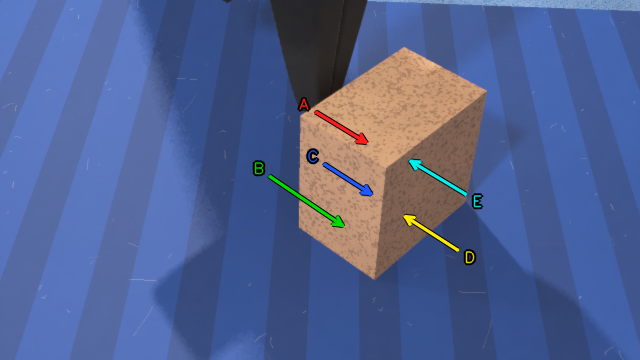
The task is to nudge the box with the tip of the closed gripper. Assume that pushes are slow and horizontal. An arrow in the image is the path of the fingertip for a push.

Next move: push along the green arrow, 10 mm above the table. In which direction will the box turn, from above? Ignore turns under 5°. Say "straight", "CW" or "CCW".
CCW
